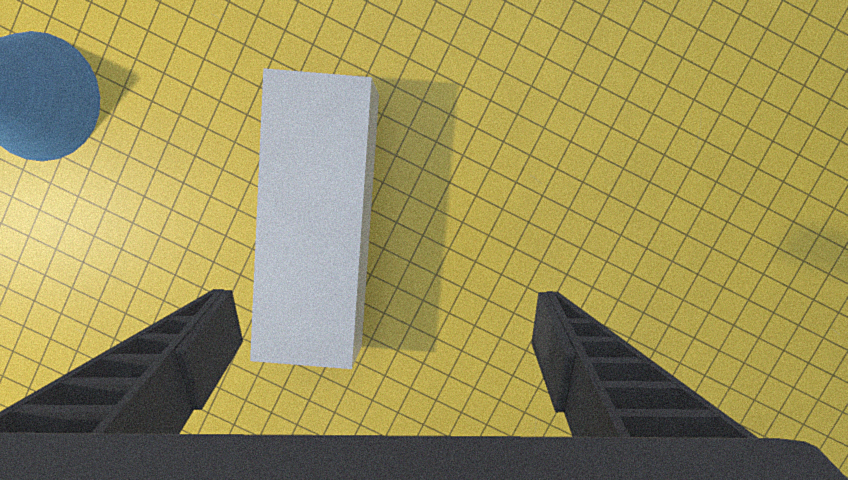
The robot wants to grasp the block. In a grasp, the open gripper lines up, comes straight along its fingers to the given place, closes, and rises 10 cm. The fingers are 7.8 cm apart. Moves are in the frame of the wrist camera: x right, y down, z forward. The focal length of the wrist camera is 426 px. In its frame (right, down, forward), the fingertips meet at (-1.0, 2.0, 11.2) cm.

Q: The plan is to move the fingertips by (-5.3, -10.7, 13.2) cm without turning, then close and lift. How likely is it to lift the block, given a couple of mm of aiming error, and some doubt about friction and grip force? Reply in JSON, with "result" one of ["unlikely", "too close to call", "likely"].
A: {"result": "unlikely"}

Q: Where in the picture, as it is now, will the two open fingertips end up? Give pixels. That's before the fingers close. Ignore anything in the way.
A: (246, 88) and (382, 89)

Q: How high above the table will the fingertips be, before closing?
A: 3.9 cm

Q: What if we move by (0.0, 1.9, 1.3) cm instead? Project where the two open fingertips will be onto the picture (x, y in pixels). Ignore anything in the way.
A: (257, 371) and (522, 373)

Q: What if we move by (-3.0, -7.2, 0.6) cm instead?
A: (139, 55) and (418, 56)

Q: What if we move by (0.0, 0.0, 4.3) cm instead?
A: (289, 295) and (503, 296)
